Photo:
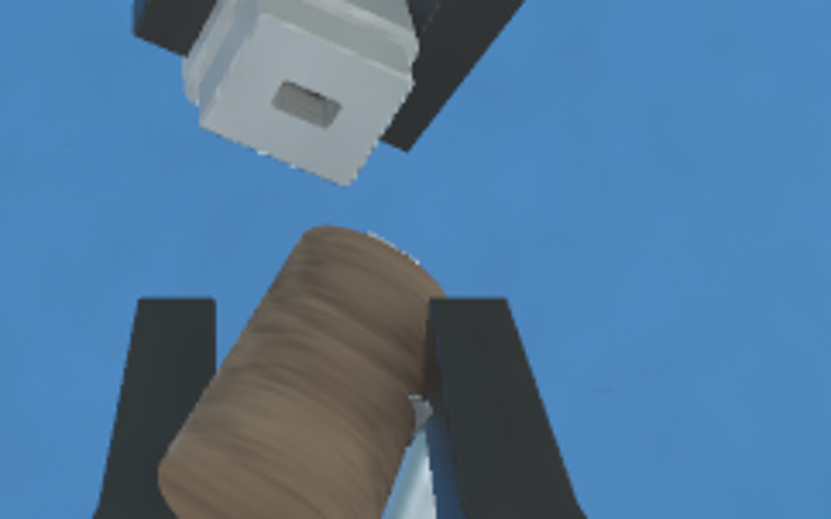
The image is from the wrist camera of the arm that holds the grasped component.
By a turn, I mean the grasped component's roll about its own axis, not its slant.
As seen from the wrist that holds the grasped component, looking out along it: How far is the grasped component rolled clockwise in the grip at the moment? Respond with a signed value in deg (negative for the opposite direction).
+28

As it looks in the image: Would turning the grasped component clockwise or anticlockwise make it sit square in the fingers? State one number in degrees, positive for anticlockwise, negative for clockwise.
+28

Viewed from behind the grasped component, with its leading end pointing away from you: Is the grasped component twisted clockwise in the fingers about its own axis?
Yes

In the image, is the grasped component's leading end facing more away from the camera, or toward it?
Away

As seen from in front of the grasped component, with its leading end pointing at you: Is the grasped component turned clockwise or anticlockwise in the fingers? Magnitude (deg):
Anticlockwise, 28°
